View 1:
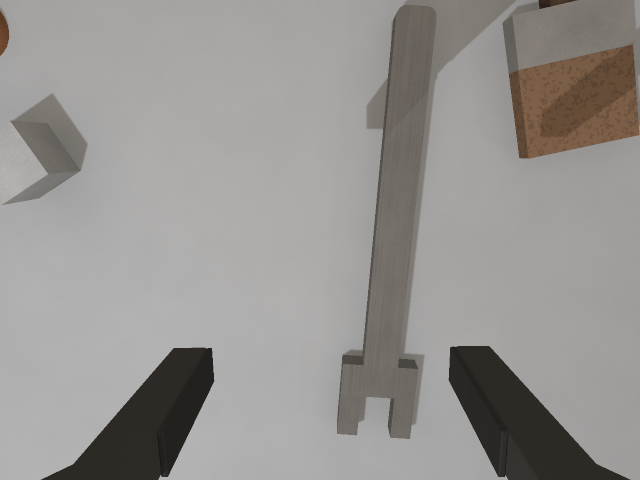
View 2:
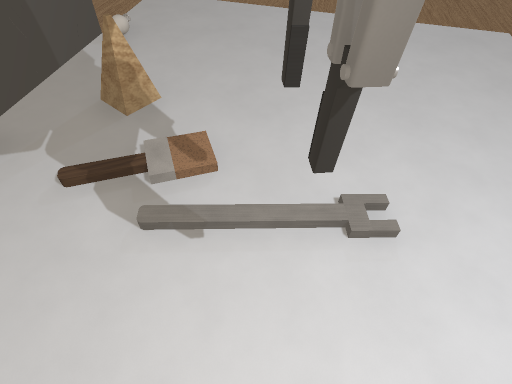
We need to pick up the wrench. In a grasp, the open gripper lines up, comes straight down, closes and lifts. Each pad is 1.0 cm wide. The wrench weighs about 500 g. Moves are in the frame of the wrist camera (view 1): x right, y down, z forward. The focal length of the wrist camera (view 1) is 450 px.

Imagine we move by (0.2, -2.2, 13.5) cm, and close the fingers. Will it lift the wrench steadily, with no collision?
No.

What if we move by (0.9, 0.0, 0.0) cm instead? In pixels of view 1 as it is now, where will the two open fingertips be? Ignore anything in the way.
(247, 363) and (483, 361)

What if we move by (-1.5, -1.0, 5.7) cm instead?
(210, 298) and (369, 297)

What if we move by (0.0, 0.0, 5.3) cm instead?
(245, 326) and (409, 325)

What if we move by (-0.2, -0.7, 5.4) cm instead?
(240, 308) and (403, 307)

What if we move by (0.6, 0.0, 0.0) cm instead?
(234, 364) and (470, 363)

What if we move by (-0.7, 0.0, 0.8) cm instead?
(196, 357) and (417, 356)
